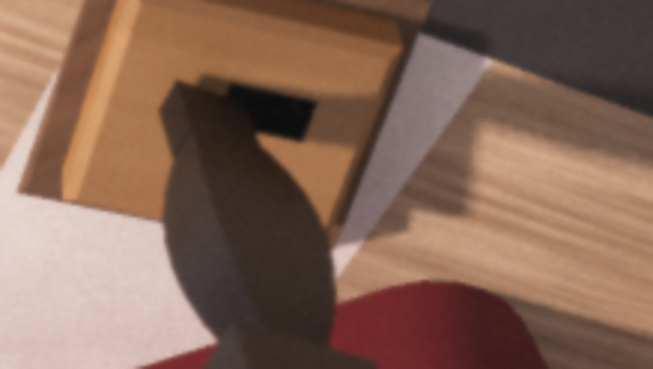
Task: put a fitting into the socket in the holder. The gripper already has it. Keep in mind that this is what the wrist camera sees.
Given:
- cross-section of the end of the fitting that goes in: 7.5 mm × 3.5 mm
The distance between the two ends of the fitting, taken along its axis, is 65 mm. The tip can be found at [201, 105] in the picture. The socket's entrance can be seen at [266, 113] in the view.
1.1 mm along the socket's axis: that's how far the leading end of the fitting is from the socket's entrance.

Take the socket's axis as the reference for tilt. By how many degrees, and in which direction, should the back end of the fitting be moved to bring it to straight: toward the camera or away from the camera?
3°, toward the camera
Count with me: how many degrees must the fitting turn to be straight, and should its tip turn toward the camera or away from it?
3 degrees, away from the camera.
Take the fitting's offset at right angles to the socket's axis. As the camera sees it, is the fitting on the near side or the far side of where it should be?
the near side
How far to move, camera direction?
2.5 mm away from the camera.
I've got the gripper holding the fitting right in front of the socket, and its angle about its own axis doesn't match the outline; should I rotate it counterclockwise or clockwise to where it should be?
Rotate it 11° counterclockwise.
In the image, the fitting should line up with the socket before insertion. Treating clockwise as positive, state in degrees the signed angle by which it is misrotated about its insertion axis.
+11°
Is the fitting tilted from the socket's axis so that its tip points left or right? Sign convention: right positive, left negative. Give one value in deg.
-7
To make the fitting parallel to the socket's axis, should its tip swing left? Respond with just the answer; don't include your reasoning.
No
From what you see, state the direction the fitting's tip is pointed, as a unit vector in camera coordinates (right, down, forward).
[-0.24, -0.44, 0.87]
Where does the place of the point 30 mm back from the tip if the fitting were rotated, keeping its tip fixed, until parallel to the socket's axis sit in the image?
[221, 307]
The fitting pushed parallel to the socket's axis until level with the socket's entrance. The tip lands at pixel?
[200, 98]
